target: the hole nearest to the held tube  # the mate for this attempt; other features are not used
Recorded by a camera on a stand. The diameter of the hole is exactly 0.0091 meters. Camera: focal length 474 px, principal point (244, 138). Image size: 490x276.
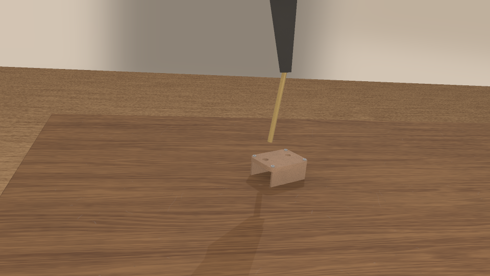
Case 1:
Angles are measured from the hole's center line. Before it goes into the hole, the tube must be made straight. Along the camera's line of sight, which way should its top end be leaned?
Toward the camera
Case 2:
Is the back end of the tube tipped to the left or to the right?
right
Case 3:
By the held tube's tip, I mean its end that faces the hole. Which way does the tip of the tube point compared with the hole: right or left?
Left
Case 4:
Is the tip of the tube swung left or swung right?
It's swung left.
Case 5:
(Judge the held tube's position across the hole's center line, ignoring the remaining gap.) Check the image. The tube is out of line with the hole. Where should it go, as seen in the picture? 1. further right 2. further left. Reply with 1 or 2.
2
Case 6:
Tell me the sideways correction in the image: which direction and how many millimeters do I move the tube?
Left, 3.5 mm
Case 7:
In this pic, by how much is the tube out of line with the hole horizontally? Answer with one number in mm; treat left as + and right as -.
-3.5 mm
